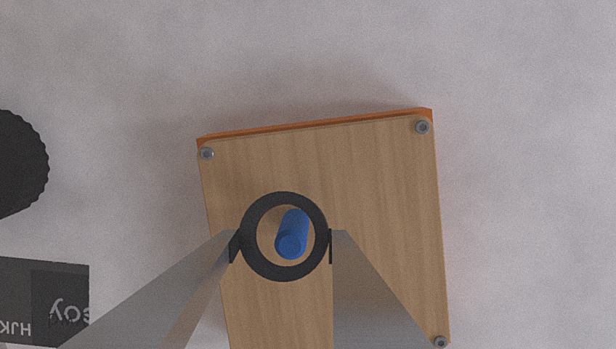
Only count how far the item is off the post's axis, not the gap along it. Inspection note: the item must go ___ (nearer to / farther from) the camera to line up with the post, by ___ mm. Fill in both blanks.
Farther from, 8 mm
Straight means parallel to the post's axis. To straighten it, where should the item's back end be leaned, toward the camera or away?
It should be leaned away from the camera.
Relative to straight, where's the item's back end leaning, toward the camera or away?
It's leaning toward the camera.
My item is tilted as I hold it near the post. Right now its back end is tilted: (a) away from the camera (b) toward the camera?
b
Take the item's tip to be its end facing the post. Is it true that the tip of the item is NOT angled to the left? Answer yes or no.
yes
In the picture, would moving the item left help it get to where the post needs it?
No
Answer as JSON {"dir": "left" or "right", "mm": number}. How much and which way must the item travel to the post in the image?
{"dir": "right", "mm": 2}
